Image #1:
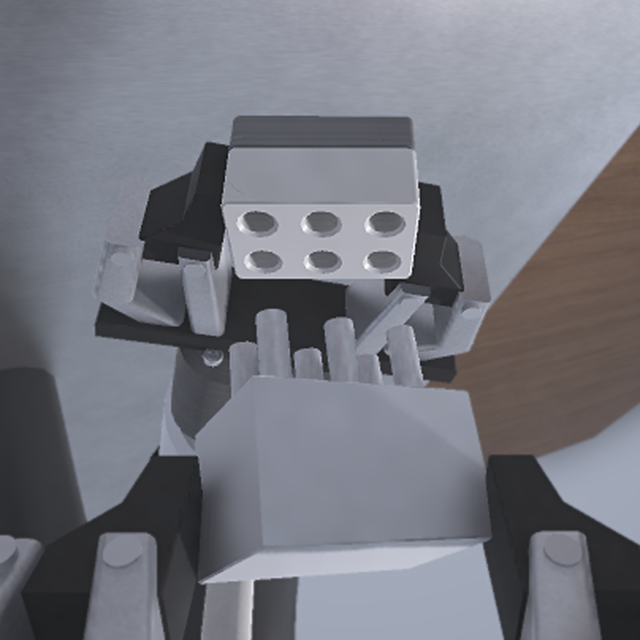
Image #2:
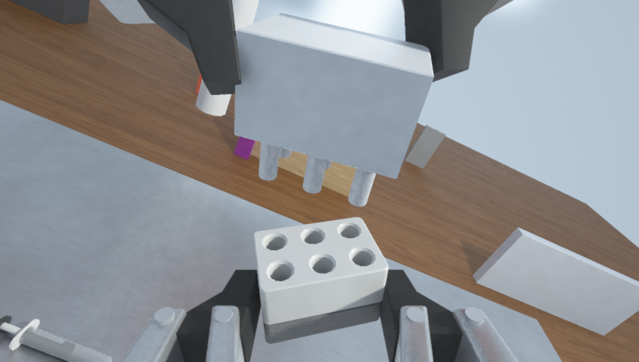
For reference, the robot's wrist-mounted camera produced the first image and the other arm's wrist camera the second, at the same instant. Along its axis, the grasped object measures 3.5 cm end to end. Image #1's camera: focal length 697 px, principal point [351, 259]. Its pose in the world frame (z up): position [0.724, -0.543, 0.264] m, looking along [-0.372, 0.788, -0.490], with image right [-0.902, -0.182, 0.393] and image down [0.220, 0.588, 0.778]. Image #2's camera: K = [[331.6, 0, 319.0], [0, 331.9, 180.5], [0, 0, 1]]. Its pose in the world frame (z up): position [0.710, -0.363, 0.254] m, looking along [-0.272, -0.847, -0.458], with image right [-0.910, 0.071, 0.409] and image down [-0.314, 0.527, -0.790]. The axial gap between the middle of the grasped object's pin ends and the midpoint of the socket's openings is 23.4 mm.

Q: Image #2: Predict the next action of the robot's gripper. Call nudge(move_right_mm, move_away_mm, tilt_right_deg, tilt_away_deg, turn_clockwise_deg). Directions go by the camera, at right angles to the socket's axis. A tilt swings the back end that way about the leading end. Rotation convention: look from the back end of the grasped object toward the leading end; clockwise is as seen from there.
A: nudge(0.4, -3.6, -8, 3, -28)
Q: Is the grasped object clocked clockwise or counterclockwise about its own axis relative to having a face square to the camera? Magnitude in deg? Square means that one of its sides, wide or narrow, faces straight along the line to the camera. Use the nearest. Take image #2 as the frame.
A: 8° clockwise
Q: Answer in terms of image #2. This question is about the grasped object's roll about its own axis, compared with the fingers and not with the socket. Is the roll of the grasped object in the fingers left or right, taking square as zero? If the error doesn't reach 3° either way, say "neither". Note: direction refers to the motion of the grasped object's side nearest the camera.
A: Left
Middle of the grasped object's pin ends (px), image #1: [322, 339]
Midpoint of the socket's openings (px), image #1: [322, 244]
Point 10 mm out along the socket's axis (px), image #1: [321, 286]
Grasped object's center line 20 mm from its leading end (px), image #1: [336, 455]
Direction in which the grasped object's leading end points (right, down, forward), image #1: [-0.13, -0.85, 0.51]
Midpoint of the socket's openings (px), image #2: [317, 248]
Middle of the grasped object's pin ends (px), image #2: [317, 175]
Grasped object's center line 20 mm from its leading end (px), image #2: [331, 106]
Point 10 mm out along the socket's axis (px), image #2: [317, 222]
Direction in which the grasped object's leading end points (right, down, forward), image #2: [-0.16, 0.80, 0.57]
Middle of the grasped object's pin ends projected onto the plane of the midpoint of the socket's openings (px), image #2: [316, 240]
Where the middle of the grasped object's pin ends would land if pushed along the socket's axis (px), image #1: [324, 232]
